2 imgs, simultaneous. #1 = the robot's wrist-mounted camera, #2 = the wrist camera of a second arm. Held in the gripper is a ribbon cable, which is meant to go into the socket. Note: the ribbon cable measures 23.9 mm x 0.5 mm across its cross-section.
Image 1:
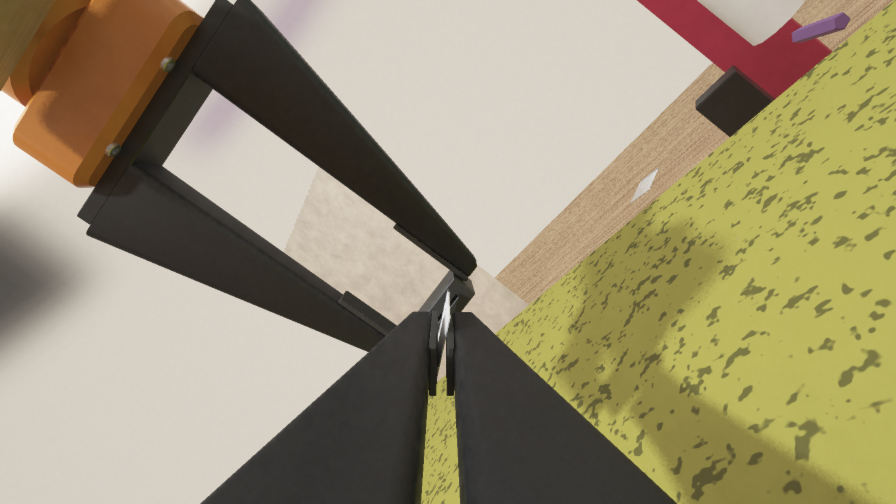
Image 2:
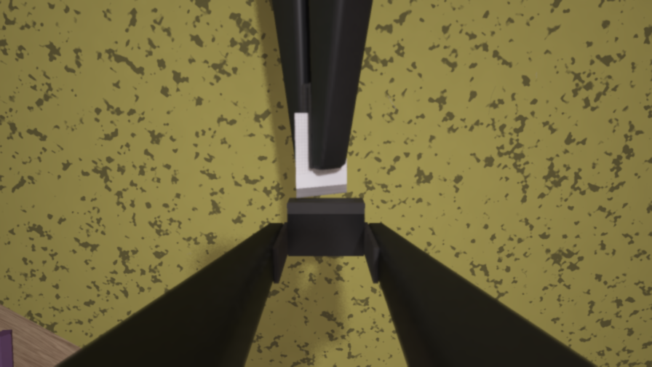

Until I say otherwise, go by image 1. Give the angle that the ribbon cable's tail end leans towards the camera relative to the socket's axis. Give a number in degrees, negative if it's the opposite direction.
0
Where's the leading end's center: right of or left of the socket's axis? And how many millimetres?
2 mm right
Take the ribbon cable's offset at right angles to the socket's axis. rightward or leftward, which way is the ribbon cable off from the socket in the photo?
rightward
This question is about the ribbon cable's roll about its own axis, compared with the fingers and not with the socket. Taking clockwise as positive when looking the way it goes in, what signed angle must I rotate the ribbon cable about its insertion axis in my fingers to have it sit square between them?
-11°
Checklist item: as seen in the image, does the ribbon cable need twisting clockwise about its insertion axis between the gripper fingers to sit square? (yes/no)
No
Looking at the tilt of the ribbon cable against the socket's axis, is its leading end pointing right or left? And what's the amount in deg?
0°
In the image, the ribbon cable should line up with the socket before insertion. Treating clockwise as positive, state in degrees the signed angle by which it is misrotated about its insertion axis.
-25°
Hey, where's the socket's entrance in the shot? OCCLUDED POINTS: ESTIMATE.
(436, 322)
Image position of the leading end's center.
(441, 321)
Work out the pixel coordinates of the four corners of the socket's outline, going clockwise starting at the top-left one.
(456, 294), (458, 296), (417, 349), (415, 347)
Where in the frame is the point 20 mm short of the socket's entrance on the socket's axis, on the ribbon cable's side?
(435, 341)
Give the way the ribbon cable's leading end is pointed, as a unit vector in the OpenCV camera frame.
[-0.01, -0.14, 0.99]
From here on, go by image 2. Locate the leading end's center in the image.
(322, 195)
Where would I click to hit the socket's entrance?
(325, 200)
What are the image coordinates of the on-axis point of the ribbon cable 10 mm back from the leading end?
(322, 172)
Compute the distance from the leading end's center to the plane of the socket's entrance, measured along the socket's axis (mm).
2
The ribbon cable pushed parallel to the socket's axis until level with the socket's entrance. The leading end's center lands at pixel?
(322, 199)
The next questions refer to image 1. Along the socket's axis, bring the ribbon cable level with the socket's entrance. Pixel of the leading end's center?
(441, 320)
